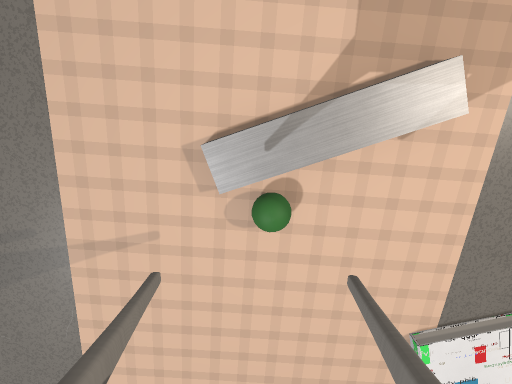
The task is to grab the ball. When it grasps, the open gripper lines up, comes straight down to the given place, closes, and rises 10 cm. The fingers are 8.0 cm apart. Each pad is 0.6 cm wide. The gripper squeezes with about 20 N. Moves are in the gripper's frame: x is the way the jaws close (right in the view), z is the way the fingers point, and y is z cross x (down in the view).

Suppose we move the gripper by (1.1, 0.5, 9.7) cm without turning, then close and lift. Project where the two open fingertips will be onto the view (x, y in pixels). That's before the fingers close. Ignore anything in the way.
(218, 209) and (321, 211)

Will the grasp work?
Yes

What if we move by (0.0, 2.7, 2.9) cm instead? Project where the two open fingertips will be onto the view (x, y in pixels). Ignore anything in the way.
(182, 288) and (325, 290)

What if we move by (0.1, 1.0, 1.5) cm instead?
(173, 276) and (336, 278)
